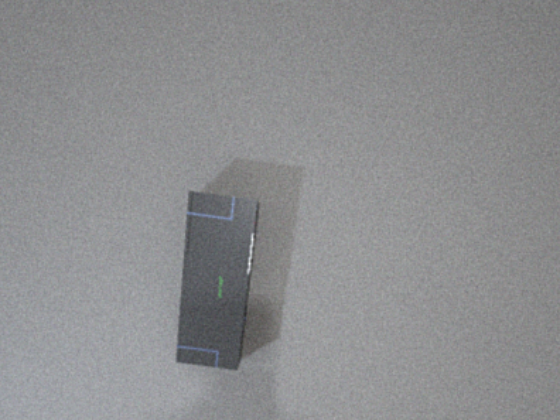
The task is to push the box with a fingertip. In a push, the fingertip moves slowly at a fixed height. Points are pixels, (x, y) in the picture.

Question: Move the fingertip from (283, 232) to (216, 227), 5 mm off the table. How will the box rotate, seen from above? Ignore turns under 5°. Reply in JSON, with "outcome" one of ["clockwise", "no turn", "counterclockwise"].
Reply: {"outcome": "counterclockwise"}

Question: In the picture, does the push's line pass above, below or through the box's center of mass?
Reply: Above it

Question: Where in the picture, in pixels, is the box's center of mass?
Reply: (217, 283)
